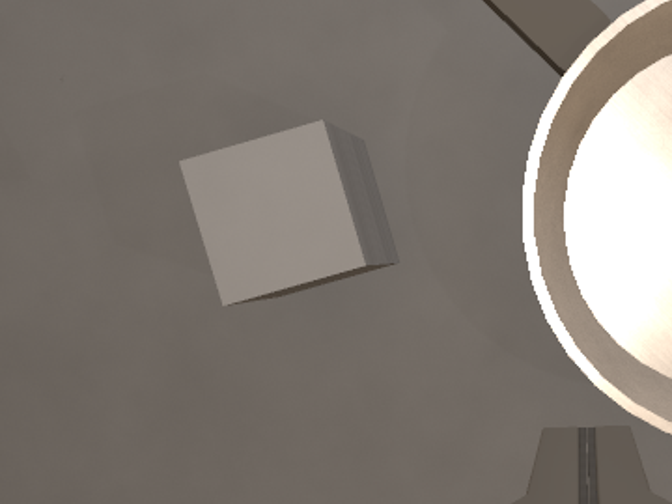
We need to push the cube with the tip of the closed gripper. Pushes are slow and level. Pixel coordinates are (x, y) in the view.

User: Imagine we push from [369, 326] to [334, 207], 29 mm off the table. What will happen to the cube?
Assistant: It slides, and turns counterclockwise by about 30° (seen from above).
